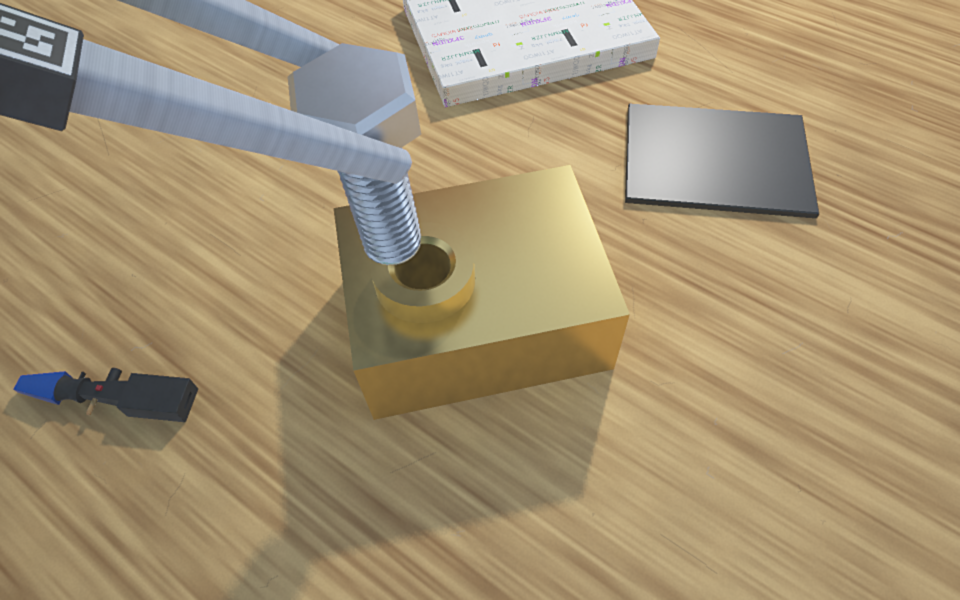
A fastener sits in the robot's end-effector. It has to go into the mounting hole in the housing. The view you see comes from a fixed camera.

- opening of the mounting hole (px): (421, 262)
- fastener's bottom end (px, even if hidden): (393, 242)
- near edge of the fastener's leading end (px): (397, 263)
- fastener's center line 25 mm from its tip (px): (379, 194)
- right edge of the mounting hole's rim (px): (449, 257)
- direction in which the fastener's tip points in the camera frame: [0.06, 0.52, 0.85]
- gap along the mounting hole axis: 15.2 mm
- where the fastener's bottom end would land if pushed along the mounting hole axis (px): (399, 268)
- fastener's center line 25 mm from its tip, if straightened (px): (381, 192)

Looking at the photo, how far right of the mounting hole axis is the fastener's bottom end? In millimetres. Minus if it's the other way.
-8.5

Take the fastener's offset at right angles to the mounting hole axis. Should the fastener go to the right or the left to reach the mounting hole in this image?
The right

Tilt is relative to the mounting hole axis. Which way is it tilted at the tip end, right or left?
right

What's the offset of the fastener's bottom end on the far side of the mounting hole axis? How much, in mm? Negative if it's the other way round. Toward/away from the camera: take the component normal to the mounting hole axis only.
-0.8

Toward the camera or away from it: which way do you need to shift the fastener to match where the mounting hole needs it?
Away
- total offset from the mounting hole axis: 8.5 mm
